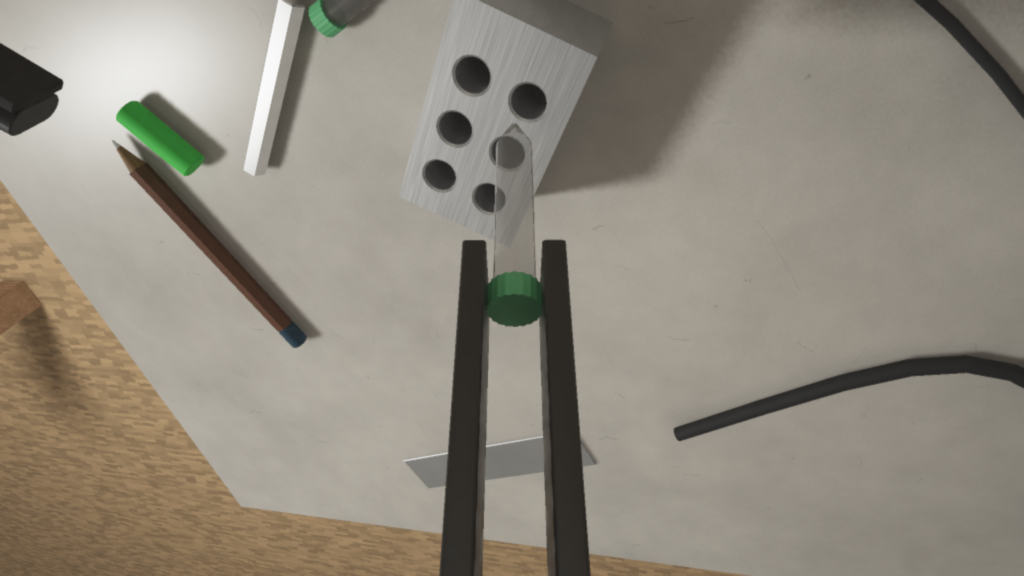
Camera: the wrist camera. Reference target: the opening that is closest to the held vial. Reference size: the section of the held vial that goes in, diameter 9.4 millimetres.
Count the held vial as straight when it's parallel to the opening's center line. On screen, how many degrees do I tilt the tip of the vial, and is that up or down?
14°, down
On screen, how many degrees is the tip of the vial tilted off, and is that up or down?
14°, up
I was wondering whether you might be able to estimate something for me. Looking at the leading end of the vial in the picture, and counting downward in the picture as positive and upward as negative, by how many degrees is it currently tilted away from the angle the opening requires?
-14°
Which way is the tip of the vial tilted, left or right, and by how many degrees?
Left, 14 degrees
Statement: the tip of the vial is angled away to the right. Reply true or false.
false
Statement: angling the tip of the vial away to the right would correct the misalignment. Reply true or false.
true
